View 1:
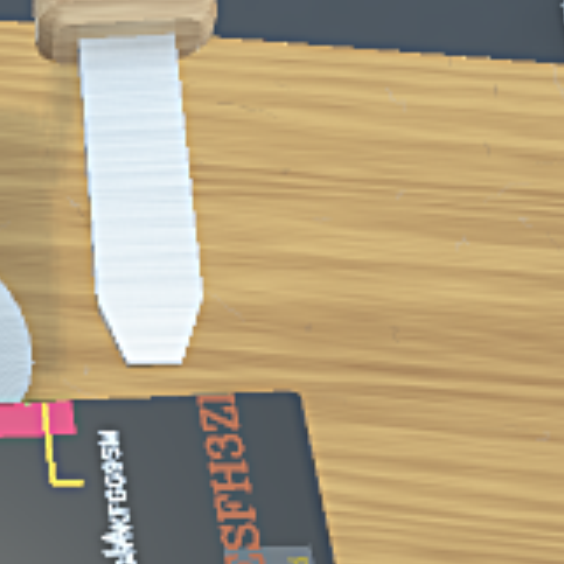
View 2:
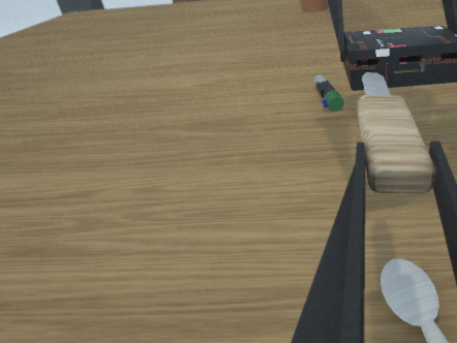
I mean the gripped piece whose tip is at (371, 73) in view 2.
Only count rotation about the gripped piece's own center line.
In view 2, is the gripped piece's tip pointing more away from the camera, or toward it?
Away
